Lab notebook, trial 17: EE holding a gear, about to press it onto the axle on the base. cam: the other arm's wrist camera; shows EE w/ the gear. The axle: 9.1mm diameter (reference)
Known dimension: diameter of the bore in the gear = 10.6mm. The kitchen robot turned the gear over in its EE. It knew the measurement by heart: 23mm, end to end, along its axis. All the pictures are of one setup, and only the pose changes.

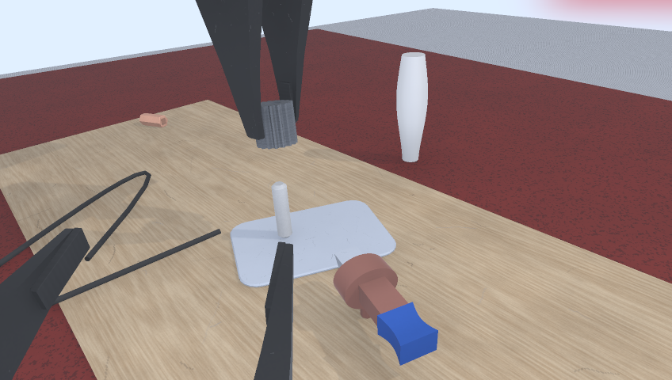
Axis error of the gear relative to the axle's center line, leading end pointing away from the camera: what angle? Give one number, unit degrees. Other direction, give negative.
-10
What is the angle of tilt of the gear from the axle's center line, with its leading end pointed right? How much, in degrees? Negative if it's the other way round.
1
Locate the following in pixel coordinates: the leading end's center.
(277, 144)
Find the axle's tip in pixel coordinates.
(278, 183)
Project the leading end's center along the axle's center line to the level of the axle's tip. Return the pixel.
(281, 180)

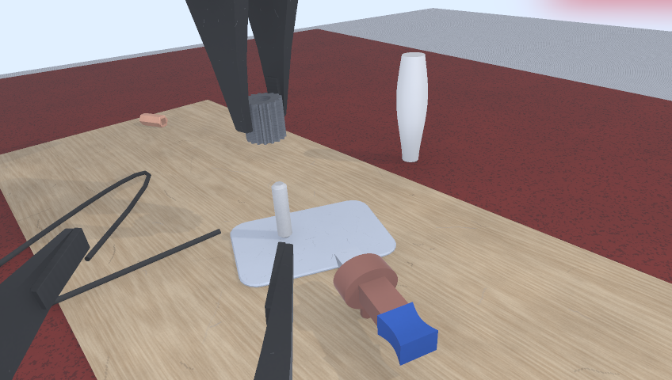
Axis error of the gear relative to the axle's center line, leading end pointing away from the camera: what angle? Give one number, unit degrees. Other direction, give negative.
0
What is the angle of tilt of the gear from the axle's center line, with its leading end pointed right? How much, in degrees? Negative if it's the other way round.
0
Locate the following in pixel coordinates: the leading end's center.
(266, 137)
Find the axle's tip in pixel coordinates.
(278, 183)
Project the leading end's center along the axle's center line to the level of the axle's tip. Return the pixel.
(271, 174)

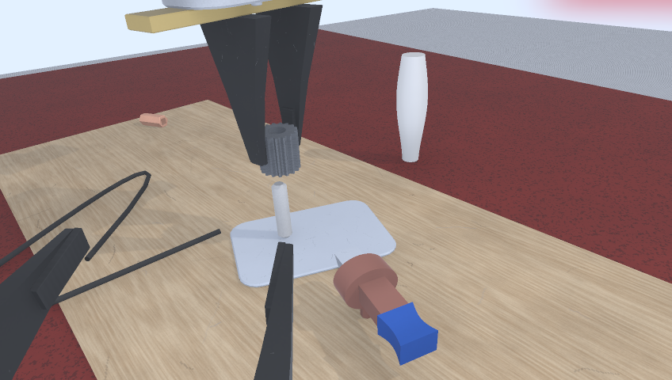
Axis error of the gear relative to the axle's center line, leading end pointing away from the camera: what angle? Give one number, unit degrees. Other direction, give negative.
2
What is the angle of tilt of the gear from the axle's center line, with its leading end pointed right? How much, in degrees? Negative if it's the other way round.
-1
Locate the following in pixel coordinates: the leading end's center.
(280, 167)
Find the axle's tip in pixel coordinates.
(278, 183)
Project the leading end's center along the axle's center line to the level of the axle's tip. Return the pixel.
(282, 181)

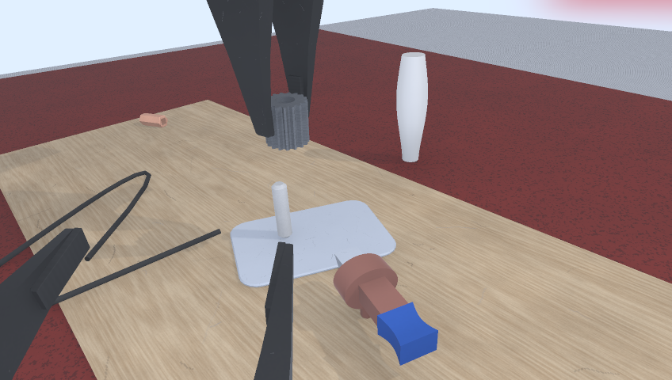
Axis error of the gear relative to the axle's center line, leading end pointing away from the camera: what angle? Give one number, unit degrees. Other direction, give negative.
3
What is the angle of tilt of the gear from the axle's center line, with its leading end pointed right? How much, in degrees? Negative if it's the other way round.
-2
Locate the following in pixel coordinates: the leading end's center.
(287, 141)
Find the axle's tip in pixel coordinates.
(278, 183)
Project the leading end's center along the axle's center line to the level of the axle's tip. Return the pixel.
(293, 188)

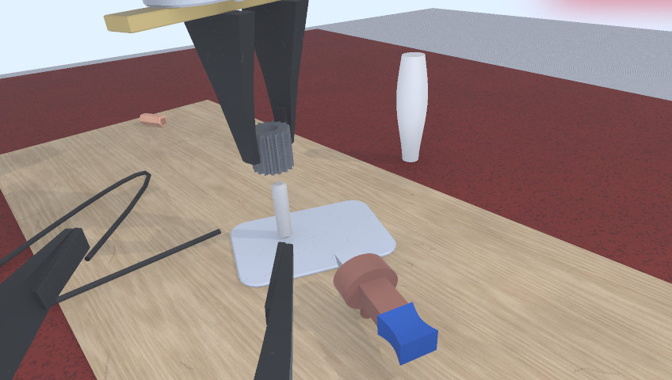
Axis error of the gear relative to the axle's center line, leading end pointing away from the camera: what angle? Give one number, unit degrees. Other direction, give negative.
0
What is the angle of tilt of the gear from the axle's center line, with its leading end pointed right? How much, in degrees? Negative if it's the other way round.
0
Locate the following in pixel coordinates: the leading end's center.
(273, 166)
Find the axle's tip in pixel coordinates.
(278, 183)
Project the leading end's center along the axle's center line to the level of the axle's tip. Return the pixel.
(276, 184)

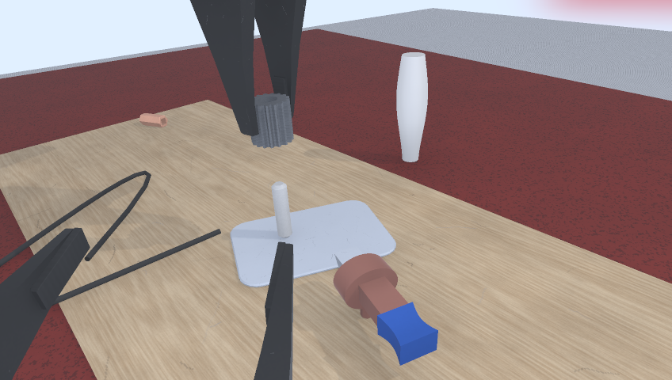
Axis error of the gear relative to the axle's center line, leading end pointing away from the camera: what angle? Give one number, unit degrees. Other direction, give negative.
0
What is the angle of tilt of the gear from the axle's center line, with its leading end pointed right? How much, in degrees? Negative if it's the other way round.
0
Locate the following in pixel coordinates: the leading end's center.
(272, 140)
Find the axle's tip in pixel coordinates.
(278, 183)
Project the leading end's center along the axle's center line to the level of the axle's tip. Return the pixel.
(278, 183)

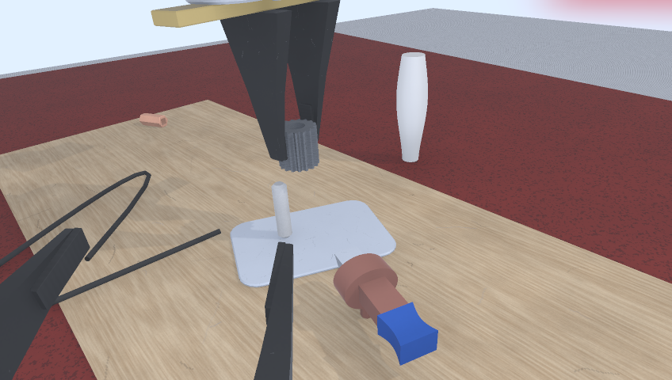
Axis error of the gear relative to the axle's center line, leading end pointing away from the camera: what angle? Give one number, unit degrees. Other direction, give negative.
0
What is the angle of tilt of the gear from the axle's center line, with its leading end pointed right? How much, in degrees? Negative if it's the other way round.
0
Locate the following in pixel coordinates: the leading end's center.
(299, 163)
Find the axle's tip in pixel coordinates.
(278, 183)
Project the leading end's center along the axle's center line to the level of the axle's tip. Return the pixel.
(301, 178)

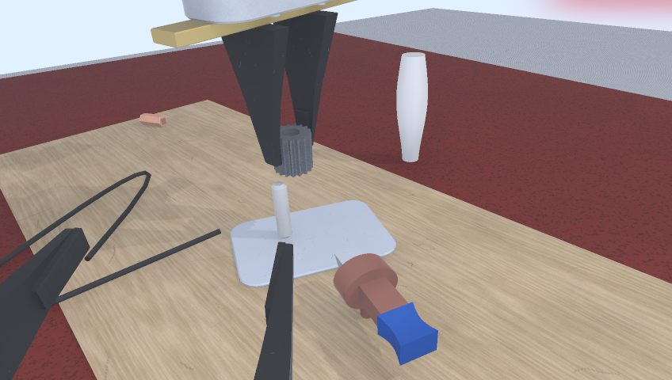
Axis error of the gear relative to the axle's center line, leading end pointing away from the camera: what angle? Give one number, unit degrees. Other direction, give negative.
4
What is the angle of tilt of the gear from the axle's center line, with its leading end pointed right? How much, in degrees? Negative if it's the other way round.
-1
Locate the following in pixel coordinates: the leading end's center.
(293, 167)
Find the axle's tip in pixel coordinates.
(278, 183)
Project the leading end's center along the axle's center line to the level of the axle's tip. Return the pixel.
(294, 174)
